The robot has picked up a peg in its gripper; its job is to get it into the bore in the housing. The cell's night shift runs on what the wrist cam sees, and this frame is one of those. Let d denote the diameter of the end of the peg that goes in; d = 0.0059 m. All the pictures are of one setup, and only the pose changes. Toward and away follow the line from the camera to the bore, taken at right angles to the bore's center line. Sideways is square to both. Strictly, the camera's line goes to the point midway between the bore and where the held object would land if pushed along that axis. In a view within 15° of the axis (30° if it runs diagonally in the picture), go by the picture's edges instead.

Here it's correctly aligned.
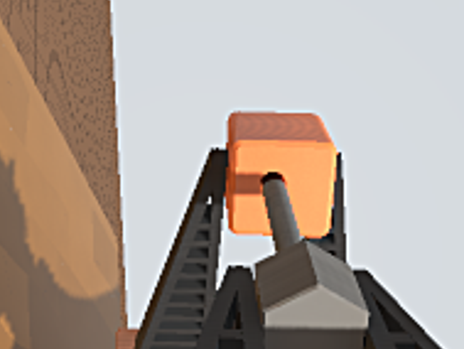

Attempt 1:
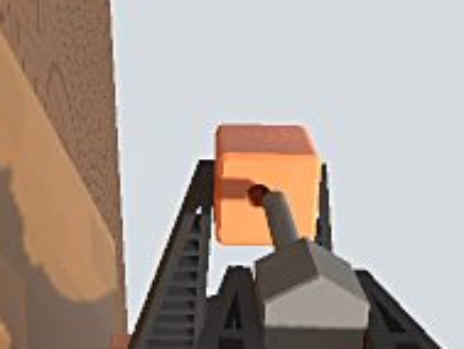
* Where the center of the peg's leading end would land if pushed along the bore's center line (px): [271, 189]

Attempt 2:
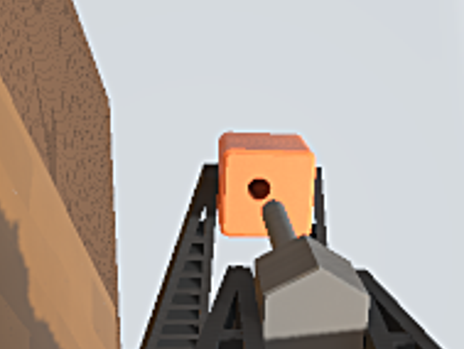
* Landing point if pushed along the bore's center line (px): [263, 183]

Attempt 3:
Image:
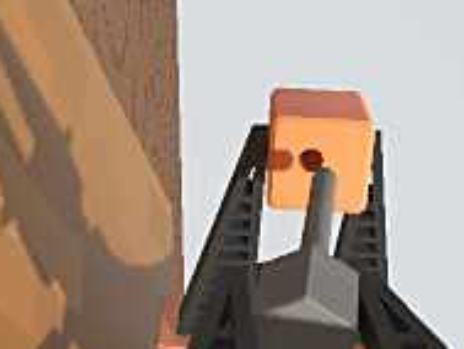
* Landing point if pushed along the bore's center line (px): [321, 160]

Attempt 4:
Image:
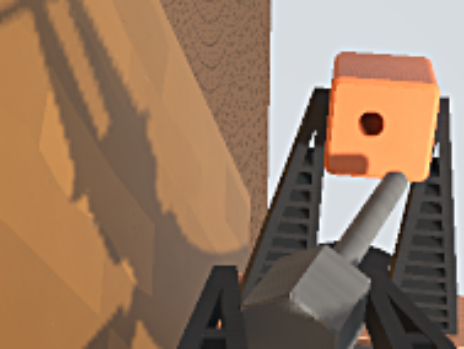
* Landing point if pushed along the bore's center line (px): [393, 166]

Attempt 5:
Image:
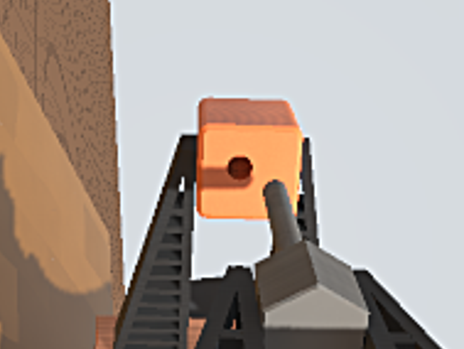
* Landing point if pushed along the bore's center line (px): [271, 177]

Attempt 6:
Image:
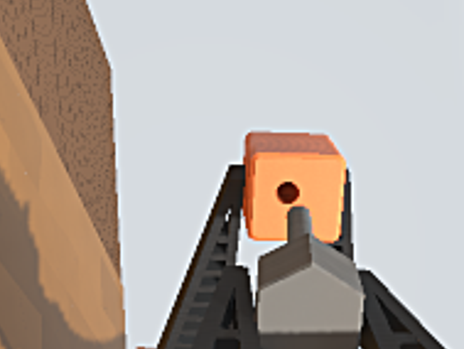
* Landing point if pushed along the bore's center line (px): [287, 188]

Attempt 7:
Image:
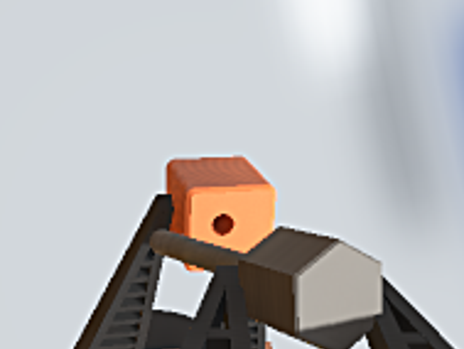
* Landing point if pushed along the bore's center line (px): [139, 201]
